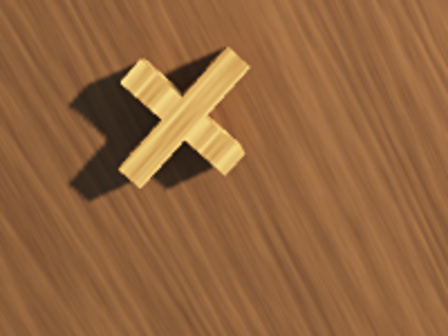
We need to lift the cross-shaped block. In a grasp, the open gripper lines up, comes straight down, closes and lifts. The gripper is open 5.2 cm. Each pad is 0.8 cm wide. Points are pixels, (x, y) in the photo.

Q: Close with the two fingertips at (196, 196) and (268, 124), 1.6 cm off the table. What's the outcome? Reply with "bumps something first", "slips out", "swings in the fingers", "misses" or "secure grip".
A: secure grip
